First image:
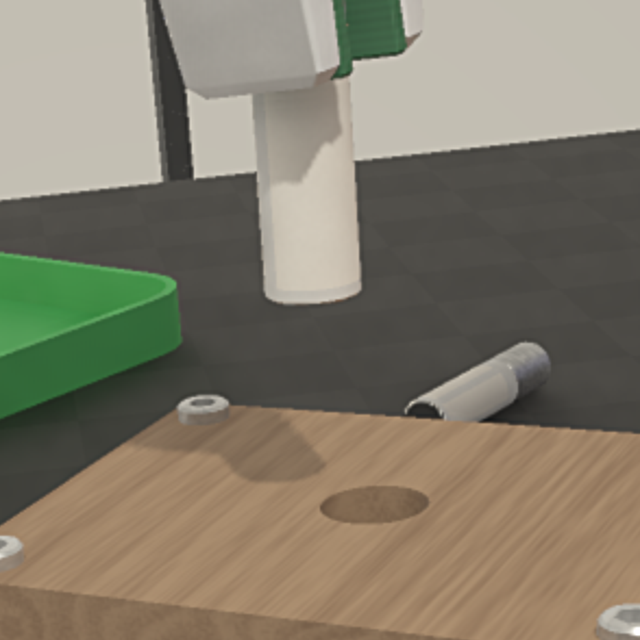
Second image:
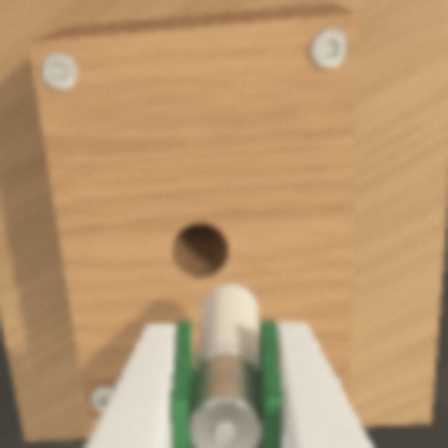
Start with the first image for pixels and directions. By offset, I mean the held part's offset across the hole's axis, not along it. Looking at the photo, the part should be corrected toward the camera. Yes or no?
No
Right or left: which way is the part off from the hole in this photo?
It's off to the left.
